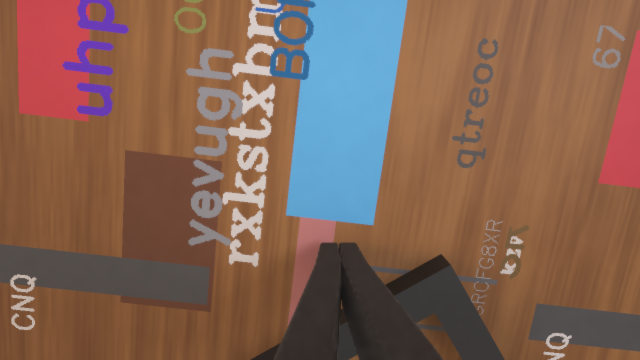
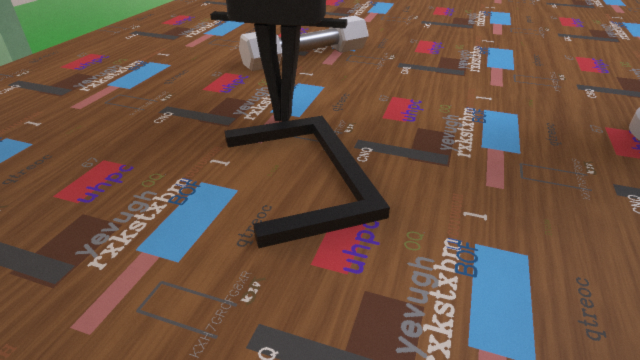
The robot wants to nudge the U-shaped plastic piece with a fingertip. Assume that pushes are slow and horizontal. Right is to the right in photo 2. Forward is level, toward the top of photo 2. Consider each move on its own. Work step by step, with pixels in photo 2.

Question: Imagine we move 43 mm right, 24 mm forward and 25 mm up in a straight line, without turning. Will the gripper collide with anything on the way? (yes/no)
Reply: Path of the gripper's tip: [283, 117] to [322, 86]
Height above the table: 5 mm to 30 mm
Nothing is in the way.
Answer: no

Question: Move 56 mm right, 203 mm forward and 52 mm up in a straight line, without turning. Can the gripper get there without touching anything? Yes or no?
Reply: Path of the gripper's tip: [283, 117] to [331, 17]
Height above the table: 5 mm to 57 mm
Nothing is in the way.
Answer: Yes

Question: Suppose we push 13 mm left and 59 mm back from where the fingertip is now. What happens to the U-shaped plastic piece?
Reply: Center of mass: [314, 165]
Path: [283, 117] to [266, 145]
Looking along the push, its line passes 55 mm right of the center of mass.
Pushing on the right turns it counterclockwise.
Answer: It slides, and turns counterclockwise by about 15° (seen from above).
